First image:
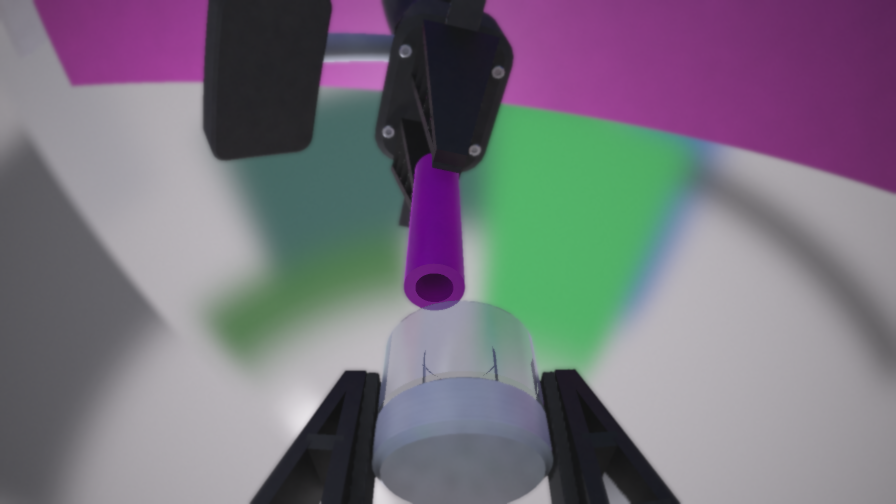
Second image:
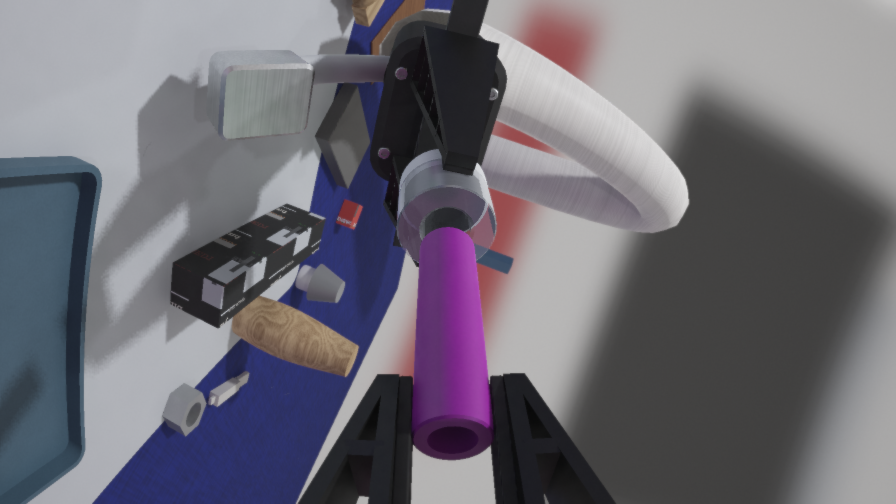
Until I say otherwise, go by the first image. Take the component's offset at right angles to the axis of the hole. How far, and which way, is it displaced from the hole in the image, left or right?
4.6 mm left
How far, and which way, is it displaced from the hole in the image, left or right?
4.6 mm left
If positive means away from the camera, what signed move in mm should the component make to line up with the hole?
+2.0 mm
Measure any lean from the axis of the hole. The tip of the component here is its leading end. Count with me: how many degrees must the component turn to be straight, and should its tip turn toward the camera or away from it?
2 degrees, toward the camera.
